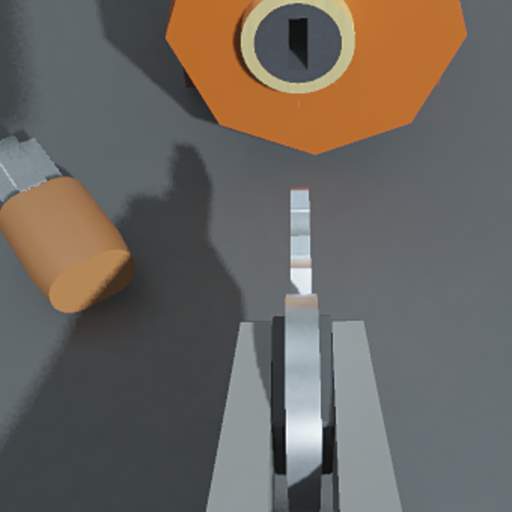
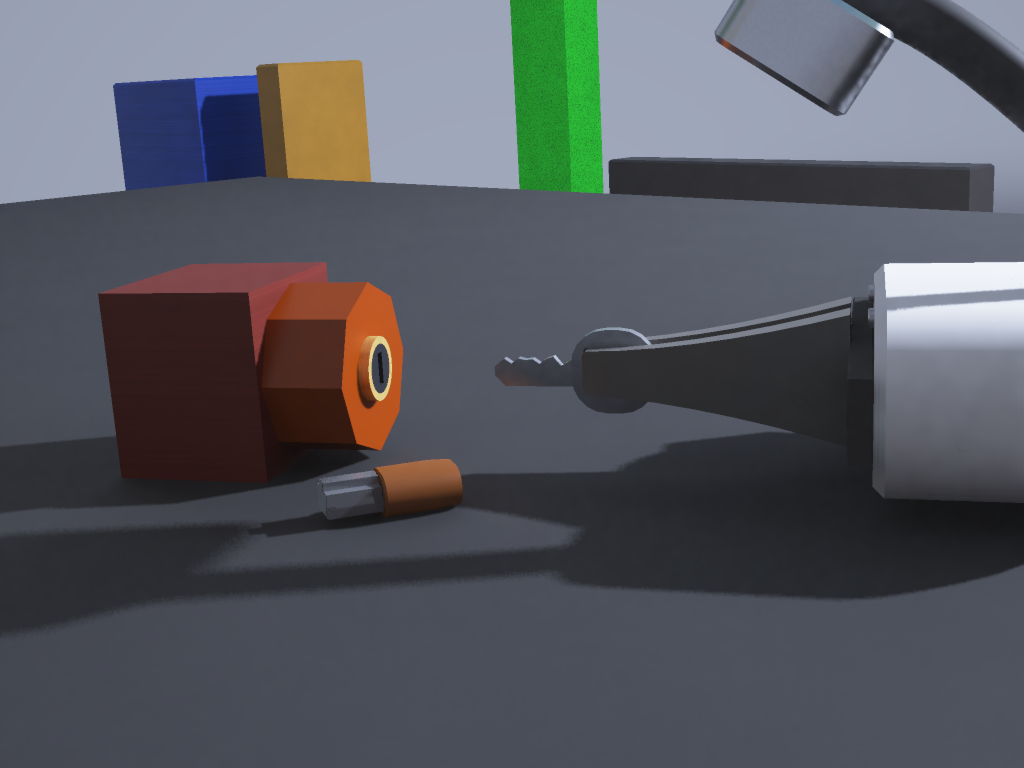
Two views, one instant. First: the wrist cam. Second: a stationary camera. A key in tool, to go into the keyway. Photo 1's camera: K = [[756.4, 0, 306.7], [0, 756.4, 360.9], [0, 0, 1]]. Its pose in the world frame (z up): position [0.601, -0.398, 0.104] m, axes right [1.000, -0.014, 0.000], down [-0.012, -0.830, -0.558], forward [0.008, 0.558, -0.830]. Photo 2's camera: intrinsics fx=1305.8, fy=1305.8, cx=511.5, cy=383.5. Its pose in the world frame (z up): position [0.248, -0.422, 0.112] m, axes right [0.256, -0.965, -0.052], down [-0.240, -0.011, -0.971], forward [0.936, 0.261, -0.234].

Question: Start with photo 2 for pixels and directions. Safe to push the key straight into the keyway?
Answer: Yes. It's lined up and straight, so slide it straight in.
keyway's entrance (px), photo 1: (297, 45)
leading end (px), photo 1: (299, 194)
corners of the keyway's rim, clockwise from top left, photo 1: (287, 18), (307, 18), (307, 70), (288, 70)
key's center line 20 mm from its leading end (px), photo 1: (301, 305)
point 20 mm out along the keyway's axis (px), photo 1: (298, 122)
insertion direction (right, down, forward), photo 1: [-0.01, -0.83, 0.56]
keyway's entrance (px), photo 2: (380, 368)
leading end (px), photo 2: (496, 369)
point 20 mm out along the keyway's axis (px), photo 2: (444, 369)
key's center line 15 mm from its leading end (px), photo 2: (546, 370)
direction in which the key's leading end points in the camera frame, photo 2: [-0.97, -0.01, 0.26]
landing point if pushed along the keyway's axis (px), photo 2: (380, 368)
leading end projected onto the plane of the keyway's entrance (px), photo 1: (297, 45)
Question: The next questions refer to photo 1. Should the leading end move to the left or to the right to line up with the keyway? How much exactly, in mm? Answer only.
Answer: 0.0 mm
